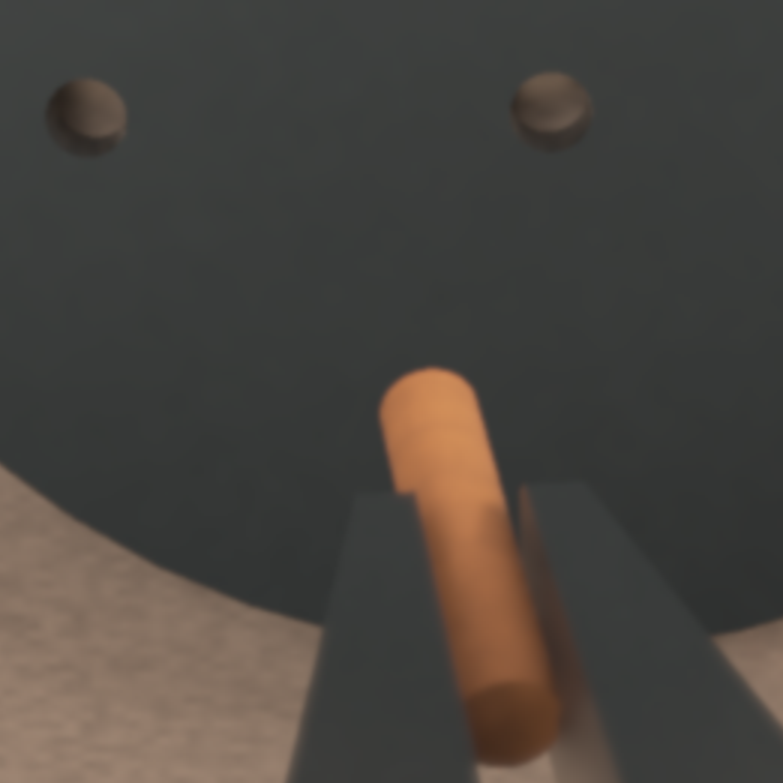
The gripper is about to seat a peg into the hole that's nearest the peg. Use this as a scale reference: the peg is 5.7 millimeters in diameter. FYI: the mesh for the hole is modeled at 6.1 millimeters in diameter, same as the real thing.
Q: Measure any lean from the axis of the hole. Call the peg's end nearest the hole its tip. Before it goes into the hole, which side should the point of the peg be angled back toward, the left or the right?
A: It should be angled back toward the right.
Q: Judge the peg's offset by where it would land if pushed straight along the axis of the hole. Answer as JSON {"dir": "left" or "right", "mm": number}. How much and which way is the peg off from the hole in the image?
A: {"dir": "left", "mm": 9}
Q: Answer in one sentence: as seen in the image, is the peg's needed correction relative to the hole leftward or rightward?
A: Its needed correction is rightward.
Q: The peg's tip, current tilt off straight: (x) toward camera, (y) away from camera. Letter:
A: x
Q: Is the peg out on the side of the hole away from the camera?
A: Yes
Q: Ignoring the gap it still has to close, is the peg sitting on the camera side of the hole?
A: No
